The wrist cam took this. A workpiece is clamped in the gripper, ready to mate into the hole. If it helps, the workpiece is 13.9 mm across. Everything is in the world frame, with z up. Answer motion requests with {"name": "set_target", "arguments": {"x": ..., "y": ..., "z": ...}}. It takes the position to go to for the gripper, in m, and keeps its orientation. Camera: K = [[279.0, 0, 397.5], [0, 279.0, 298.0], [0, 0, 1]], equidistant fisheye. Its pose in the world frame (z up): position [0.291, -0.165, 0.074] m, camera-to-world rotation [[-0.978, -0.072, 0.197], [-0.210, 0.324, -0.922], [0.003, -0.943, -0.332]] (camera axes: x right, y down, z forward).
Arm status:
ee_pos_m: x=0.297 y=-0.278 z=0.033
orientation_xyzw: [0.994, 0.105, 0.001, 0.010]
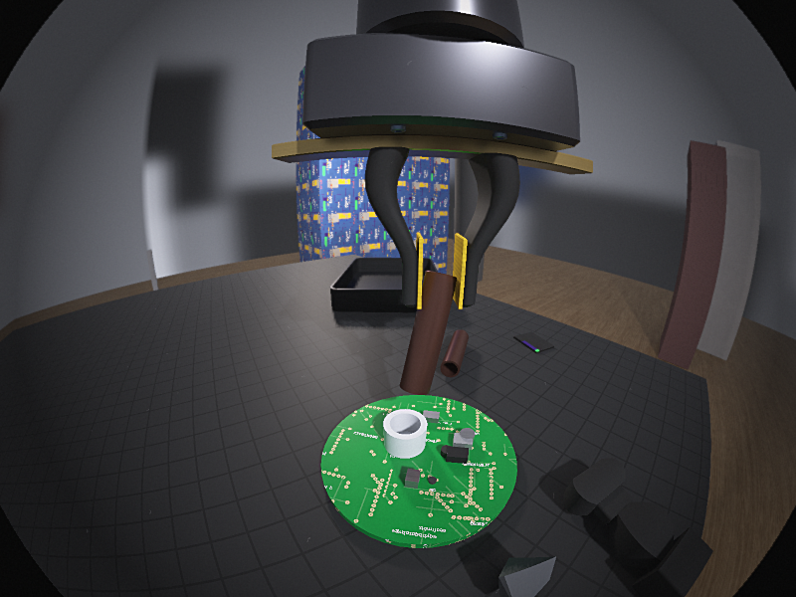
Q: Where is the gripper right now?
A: x=0.297 y=-0.278 z=0.033
